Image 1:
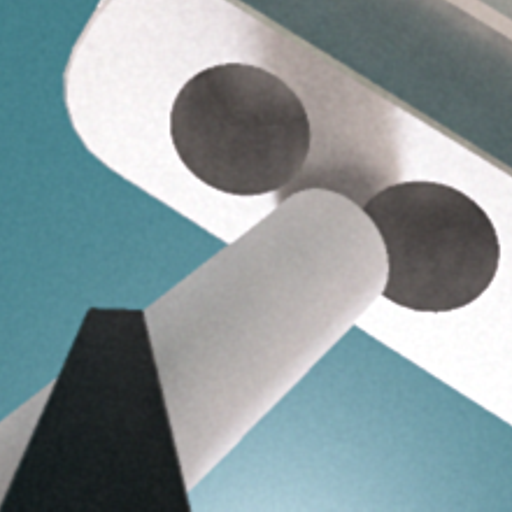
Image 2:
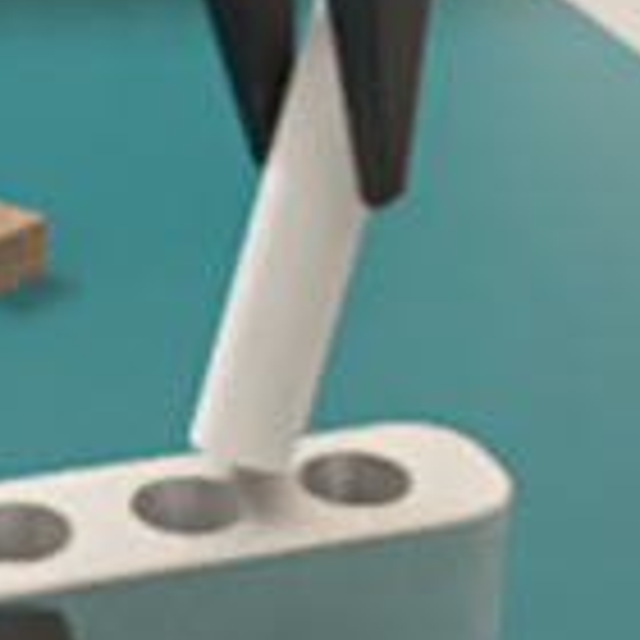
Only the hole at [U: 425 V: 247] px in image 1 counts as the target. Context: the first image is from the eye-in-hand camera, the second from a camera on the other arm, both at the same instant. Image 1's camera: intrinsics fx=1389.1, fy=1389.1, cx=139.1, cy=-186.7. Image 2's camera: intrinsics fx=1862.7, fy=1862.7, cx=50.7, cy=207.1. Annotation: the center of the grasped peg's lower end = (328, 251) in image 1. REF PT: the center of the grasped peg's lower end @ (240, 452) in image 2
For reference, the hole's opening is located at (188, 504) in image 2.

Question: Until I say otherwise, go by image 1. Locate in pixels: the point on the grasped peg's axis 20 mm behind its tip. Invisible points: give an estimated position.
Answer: (235, 334)
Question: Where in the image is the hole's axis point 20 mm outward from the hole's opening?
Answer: (417, 352)
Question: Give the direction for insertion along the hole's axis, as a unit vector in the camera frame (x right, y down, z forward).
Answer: [0.23, -0.20, 0.95]
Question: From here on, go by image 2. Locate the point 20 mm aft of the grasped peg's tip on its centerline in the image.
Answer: (282, 310)
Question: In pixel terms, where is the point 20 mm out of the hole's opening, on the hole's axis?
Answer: (190, 367)
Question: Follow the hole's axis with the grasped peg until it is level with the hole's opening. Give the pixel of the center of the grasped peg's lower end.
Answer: (240, 477)
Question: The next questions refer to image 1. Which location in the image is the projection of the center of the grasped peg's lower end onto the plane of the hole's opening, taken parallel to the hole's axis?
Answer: (332, 233)
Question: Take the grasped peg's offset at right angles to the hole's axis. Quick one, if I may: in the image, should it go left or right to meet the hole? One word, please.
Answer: right
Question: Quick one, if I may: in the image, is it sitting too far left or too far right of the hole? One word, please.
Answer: left
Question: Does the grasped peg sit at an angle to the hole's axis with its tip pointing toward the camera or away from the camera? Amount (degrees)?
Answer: 0°
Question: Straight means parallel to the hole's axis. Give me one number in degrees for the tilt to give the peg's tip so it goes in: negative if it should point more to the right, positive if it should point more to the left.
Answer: +21°
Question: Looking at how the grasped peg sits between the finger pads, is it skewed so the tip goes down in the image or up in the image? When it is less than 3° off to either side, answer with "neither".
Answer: neither
